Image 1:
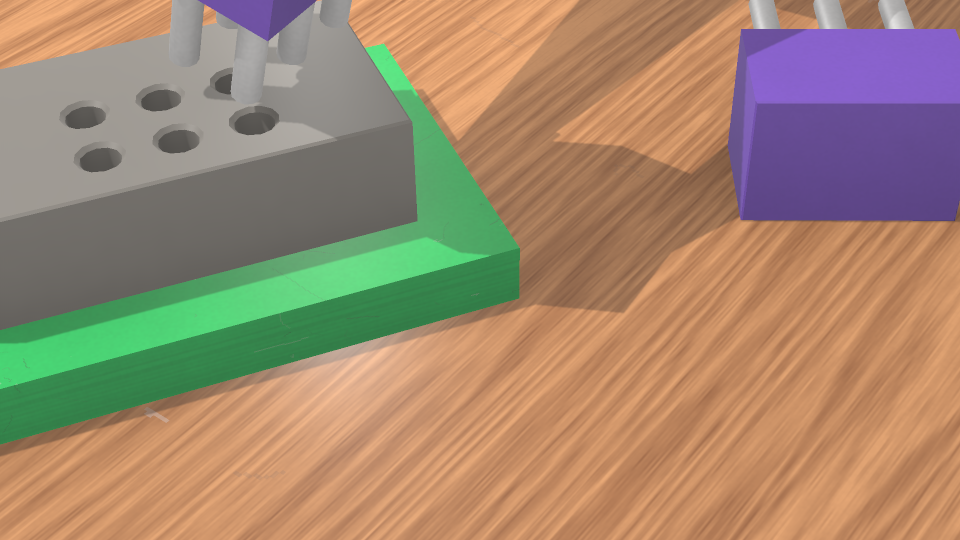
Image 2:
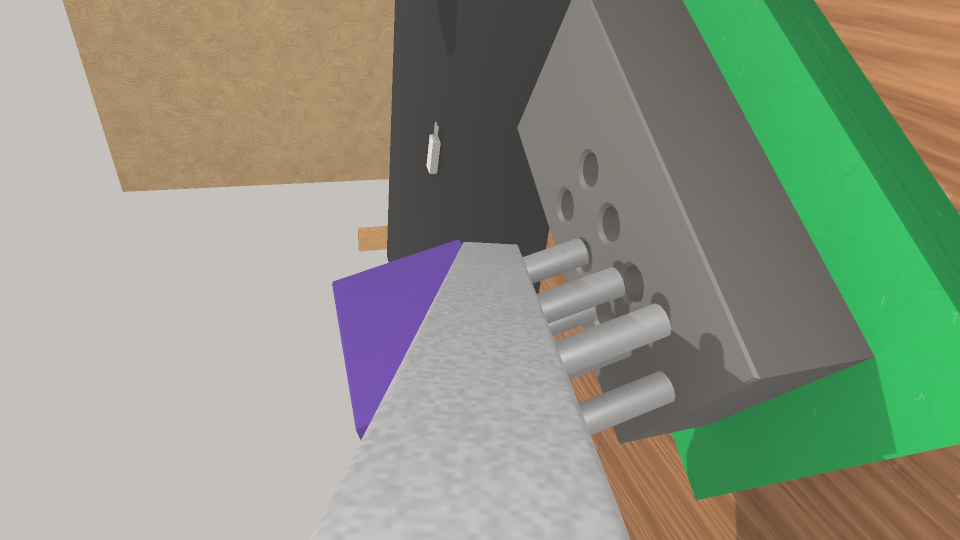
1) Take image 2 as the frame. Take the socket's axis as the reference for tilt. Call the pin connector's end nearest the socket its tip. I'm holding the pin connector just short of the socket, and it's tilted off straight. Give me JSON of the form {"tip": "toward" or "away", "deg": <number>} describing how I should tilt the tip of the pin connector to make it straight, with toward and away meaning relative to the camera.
{"tip": "away", "deg": 9}

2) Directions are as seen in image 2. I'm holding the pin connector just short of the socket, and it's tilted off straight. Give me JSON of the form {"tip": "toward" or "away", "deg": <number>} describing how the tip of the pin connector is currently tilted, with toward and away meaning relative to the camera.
{"tip": "toward", "deg": 9}

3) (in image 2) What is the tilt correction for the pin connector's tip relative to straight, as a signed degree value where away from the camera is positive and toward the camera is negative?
+9°

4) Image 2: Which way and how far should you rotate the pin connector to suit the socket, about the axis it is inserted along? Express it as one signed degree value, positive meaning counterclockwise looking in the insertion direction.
-38°

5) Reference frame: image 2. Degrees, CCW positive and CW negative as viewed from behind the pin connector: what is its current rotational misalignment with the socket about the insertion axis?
38°

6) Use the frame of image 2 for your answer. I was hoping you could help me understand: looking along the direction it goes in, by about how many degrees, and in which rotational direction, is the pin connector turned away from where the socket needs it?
38° counterclockwise

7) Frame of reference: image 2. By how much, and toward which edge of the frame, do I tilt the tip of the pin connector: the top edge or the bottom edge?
13° toward the bottom edge

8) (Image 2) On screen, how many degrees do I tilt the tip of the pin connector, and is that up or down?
13°, down

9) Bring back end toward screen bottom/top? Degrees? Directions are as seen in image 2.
Toward screen top, 13°

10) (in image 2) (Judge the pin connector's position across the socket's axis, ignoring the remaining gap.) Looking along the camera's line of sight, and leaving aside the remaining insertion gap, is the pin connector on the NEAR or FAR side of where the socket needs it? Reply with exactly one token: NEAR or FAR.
NEAR

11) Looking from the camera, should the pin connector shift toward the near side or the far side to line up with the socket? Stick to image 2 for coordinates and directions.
Far side

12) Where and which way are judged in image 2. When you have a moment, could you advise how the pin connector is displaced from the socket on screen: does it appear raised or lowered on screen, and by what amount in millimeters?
Lowered, 12.8 mm

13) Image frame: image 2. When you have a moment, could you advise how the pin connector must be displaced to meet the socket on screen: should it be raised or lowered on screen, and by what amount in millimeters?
Raised, 12.8 mm

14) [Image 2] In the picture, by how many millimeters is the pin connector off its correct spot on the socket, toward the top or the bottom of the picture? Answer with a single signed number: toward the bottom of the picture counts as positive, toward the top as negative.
+12.8 mm
